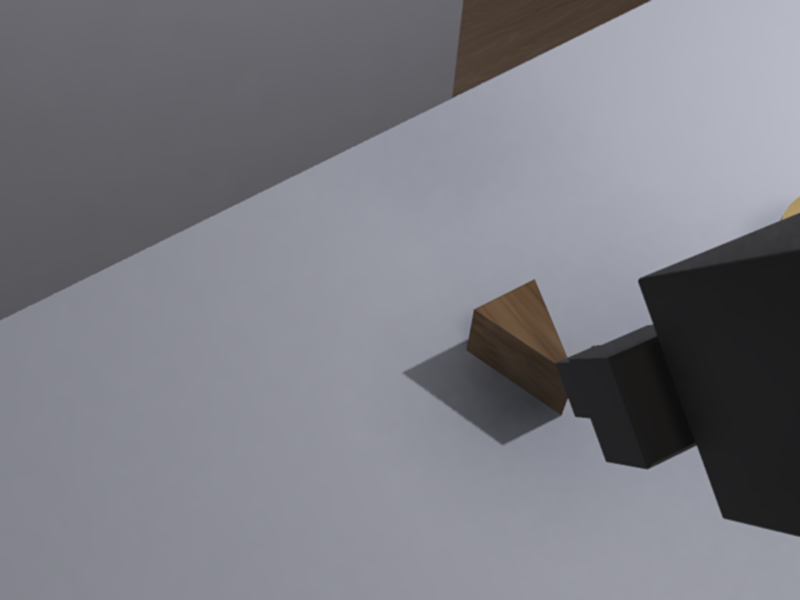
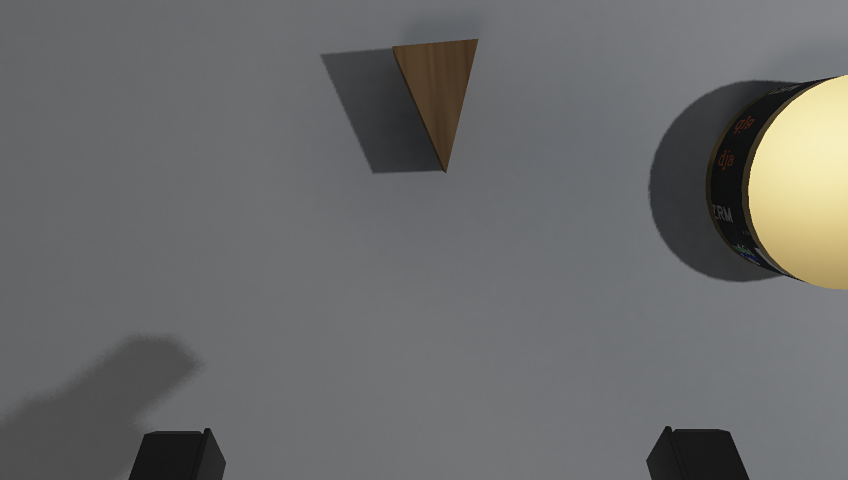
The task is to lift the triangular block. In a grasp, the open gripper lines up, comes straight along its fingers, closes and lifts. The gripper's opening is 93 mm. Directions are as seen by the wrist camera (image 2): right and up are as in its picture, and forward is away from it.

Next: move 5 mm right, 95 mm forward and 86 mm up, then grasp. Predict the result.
A finger catches its edge, and pushes it aside.

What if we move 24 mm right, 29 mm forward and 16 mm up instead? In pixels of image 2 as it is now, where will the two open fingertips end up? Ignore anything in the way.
(349, 343) and (703, 343)

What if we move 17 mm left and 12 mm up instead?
(138, 390) and (574, 388)

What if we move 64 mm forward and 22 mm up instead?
(288, 306) and (577, 306)

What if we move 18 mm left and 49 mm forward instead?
(217, 387) and (530, 386)

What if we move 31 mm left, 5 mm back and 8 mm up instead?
(57, 414) and (511, 412)
